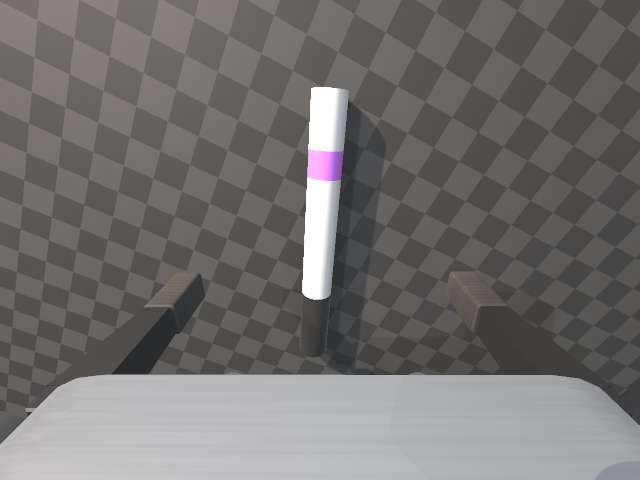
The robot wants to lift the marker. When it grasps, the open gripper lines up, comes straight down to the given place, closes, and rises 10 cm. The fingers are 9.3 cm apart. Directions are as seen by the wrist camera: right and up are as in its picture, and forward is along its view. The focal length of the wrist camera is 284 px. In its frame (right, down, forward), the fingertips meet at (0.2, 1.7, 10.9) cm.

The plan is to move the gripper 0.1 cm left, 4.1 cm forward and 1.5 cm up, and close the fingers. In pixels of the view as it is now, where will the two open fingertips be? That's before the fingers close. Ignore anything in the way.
(233, 245) and (409, 244)

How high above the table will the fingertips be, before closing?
0.6 cm

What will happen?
It's held firmly, and lifts cleanly.

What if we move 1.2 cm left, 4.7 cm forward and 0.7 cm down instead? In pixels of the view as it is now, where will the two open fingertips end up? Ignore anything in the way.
(216, 284) and (386, 283)

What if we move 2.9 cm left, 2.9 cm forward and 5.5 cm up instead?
(167, 162) and (359, 160)

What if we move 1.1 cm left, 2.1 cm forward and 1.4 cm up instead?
(197, 246) and (401, 245)

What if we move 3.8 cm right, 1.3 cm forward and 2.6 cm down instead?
(303, 341) and (521, 340)
